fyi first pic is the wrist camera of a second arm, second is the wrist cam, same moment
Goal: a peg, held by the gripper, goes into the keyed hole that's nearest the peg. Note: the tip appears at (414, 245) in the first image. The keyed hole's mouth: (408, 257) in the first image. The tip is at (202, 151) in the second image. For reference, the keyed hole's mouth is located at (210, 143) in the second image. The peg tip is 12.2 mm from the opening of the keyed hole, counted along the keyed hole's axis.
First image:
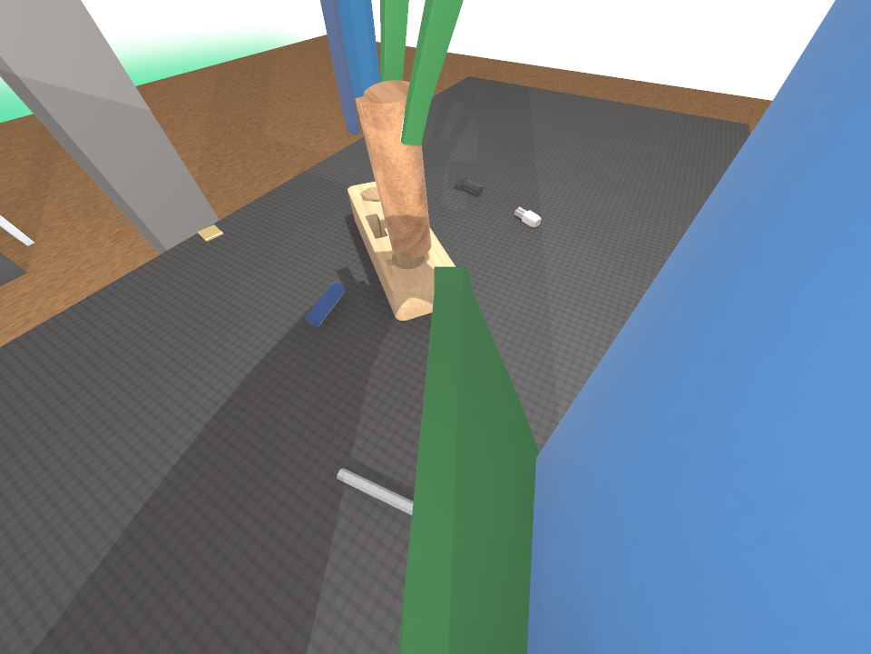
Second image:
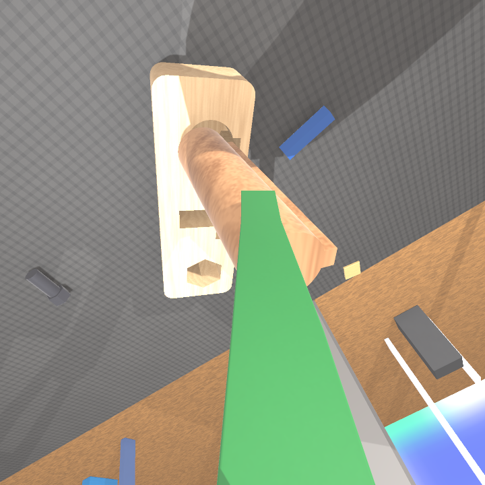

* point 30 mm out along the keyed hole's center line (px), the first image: (406, 233)
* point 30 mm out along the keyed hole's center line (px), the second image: (218, 160)
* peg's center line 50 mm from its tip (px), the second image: (223, 181)
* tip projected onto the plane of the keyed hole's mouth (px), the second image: (199, 145)
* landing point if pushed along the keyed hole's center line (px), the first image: (415, 255)
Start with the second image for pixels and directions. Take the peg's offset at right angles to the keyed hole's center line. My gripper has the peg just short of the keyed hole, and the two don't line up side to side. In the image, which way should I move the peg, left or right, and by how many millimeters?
Right, 7.8 mm
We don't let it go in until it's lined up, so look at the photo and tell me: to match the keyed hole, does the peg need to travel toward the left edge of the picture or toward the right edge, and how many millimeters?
Toward the right edge, 7.8 mm
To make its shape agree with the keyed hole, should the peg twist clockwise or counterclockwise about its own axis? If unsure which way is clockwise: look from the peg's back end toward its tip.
clockwise
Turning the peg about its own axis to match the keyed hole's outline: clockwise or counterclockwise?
clockwise
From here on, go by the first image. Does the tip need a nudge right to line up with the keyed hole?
no
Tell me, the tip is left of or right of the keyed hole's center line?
right
